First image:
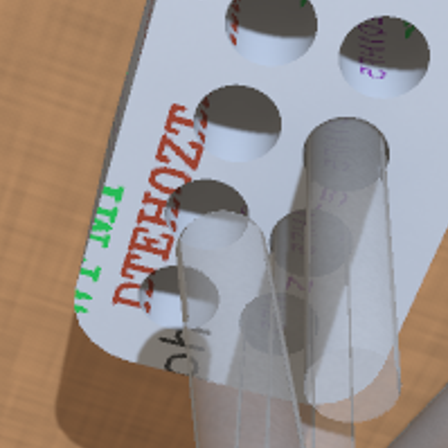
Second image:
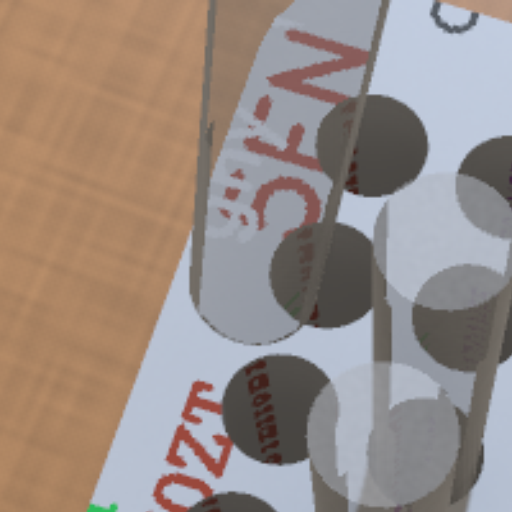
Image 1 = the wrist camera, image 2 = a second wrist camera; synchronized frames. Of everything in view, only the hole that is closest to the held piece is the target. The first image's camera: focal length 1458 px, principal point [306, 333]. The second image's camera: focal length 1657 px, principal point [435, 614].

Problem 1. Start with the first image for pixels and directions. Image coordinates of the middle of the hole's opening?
[237, 124]

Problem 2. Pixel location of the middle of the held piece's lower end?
[220, 245]

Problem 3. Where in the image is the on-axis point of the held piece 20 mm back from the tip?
[234, 341]

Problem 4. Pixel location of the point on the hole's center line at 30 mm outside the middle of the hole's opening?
[227, 244]

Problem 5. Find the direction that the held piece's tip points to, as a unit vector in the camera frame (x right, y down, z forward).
[-0.13, -0.60, 0.79]

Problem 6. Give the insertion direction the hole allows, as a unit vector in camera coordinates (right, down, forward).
[0.01, -0.62, 0.79]

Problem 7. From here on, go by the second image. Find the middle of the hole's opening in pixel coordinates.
[280, 409]

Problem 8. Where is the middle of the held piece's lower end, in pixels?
[253, 290]

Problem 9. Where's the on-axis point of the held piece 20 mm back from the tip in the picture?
[270, 179]

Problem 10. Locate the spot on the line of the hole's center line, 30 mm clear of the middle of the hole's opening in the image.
[262, 294]

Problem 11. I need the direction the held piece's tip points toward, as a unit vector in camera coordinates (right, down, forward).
[-0.17, 0.24, 0.96]

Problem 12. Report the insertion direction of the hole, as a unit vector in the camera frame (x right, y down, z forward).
[-0.04, 0.22, 0.97]

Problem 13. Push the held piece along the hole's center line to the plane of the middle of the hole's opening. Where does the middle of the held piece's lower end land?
[272, 407]

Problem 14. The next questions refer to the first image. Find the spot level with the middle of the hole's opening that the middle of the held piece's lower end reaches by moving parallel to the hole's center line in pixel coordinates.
[232, 122]

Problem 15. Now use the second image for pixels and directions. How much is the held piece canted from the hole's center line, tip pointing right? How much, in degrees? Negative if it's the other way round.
-7.9

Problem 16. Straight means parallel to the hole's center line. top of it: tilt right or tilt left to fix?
left

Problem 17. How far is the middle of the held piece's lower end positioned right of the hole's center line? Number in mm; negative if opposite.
-1

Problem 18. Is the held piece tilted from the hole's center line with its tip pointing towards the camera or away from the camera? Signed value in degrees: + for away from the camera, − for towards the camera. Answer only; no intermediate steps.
0.0
